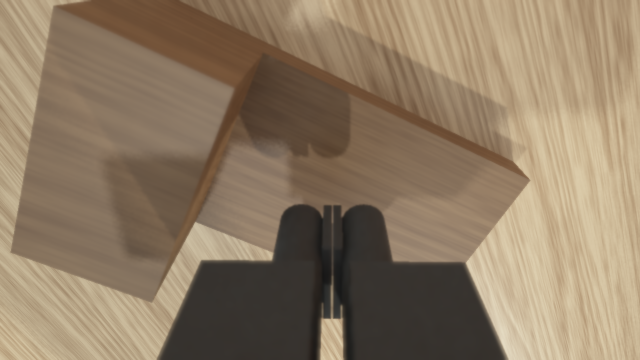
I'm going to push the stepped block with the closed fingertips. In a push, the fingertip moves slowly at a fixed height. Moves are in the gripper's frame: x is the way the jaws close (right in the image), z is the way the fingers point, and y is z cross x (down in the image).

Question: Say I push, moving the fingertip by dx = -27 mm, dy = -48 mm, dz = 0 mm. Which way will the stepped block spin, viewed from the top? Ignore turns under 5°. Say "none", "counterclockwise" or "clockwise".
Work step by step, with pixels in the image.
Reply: The push goes from (332, 238) to (211, 55).
In the image, it goes mostly up.
The center of mass is at (247, 161). Projected to the push's height, it's at (236, 185).
The push's line passes right of the center of mass.
Pushing up, right of the center of mass, turns it counterclockwise.
Answer: counterclockwise

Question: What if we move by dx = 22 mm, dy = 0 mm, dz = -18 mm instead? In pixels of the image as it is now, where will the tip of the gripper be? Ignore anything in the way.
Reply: (425, 283)

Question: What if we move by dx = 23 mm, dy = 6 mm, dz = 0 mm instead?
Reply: (414, 258)

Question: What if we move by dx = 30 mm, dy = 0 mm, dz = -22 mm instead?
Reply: (467, 296)
